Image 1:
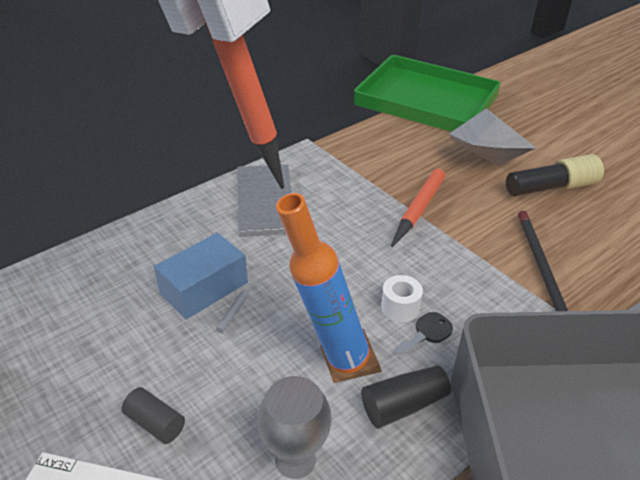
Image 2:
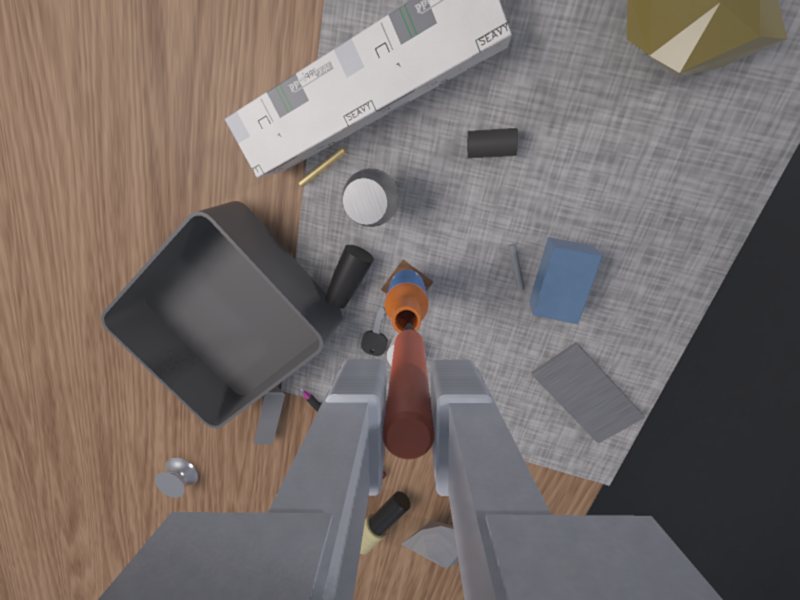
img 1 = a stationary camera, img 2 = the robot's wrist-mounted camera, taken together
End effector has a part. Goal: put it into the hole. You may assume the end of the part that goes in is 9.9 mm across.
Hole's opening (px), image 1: [290, 202]
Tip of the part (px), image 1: [282, 187]
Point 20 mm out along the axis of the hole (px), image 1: [277, 170]
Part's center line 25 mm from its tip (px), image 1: [266, 143]
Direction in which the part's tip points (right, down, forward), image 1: [0.23, 0.69, 0.69]
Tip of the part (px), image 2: [409, 325]
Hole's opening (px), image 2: [406, 320]
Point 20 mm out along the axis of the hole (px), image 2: [406, 331]
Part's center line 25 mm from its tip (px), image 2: [409, 341]
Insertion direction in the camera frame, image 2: [0.02, -0.16, 0.99]
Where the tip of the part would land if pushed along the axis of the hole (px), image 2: [409, 321]
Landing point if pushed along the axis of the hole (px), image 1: [288, 201]
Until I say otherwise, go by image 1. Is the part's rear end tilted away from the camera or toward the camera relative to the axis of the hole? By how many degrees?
0°
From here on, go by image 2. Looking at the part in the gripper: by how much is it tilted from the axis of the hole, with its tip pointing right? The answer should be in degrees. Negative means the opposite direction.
0
